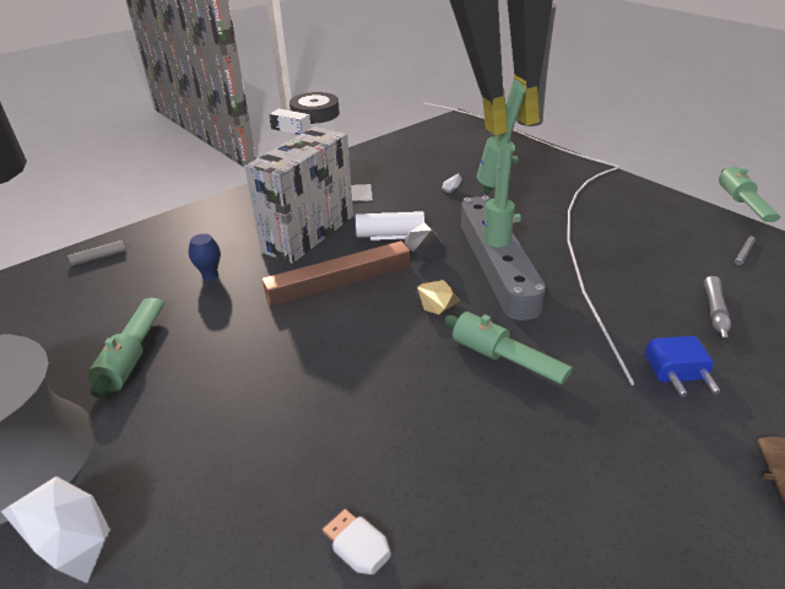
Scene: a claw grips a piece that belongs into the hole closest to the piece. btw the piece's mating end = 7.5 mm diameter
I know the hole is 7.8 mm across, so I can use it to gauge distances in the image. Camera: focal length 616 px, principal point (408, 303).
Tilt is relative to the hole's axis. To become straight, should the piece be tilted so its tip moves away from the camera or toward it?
It should be tilted so its tip moves toward the camera.
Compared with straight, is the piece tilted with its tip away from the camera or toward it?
It's tilted with its tip away from the camera.
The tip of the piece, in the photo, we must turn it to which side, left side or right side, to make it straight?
right
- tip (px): (486, 191)
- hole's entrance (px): (487, 222)
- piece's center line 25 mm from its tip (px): (495, 163)
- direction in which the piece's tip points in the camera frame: [-0.16, 0.67, 0.72]
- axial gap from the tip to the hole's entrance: 26 mm
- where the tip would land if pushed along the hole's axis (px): (483, 222)
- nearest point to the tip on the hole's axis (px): (489, 191)
